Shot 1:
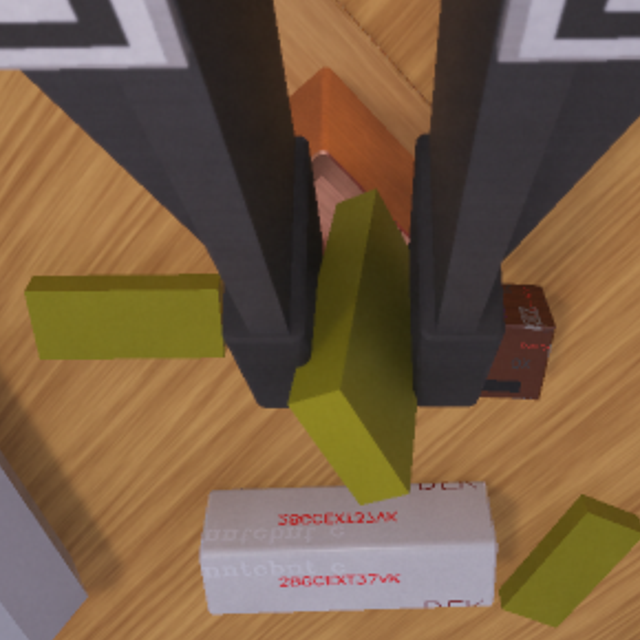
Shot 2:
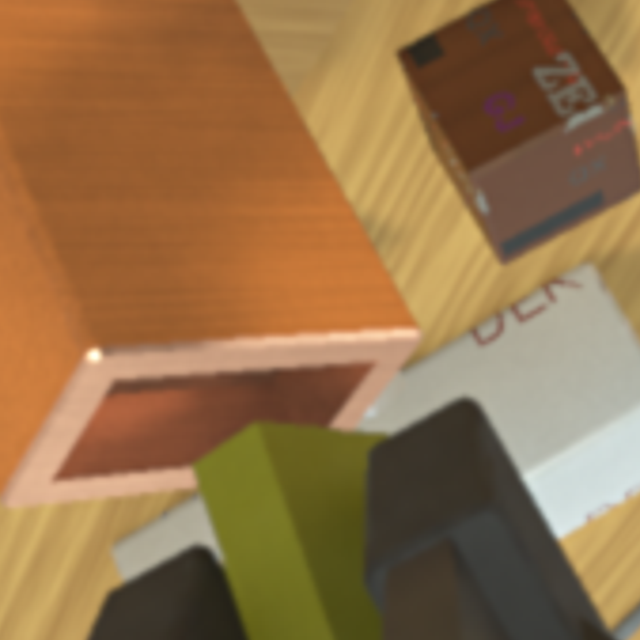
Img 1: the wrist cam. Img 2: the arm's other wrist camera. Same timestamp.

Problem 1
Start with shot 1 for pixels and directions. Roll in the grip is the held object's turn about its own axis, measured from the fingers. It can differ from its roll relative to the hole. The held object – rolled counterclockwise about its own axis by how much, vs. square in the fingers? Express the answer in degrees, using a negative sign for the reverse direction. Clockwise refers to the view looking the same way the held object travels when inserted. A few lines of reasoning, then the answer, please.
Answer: Across its tip, its midline runs from (363, 250) to (402, 236)
Square in the fingers, that would run from (361, 242) to (405, 244)
So it's rolled about 25° counterclockwise
Final answer: 25

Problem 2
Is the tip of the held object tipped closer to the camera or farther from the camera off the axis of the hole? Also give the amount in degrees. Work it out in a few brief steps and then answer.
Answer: If it were straight, the held object would be seen about 29° from end-on
It's seen about 35° from end-on
Its back end leans 35 - 29 = 6° farther from the camera, so its tip points closer to the camera
Final answer: Closer, 6°

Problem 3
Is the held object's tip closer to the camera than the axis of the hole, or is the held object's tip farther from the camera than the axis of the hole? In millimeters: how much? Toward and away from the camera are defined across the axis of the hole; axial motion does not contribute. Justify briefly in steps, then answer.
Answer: Shot 1: tip at (383, 243), hole at (343, 249)
Shot 2: tip at (308, 450), hole at (218, 420)
Let g be the gap along the axis, d the offset away from shot 1's camera, and s the offset to the right in shot 1
s ≈ 6.3 mm
In shot 1 it looks -0.9 mm out along the axis: 0.49 g + 0.87 d - 0.04 s = -0.9
In shot 2 it looks 4.8 mm out along the axis: 0.88 g + 0.46 d - 0.09 s = 4.8
Solving: g = 9.2 mm, d = -5.9 mm
Final answer: Closer, 5.9 mm

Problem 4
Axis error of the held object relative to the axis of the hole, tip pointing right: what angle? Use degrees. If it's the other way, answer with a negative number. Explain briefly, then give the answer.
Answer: Tip at (383, 243)
30 mm back along its center line: (361, 378)
If it were straight, that would be at (392, 359)
The difference has a component of 31.5 px left
At about 7.93 px/mm, that's 31.5 / 7.93 = 4.0 mm
Its back end leans asin(4.0 / 30) = 8° that way, so its tip points right
Final answer: 8

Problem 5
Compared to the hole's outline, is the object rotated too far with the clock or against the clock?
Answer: with
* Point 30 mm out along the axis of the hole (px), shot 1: (344, 356)
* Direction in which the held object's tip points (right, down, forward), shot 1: [0.12, -0.61, 0.78]
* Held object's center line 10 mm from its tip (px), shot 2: (354, 575)
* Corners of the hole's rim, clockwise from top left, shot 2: (113, 379), (379, 360), (308, 455), (49, 482)
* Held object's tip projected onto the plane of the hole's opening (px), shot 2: (258, 351)
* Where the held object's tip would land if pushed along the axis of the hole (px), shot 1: (380, 215)
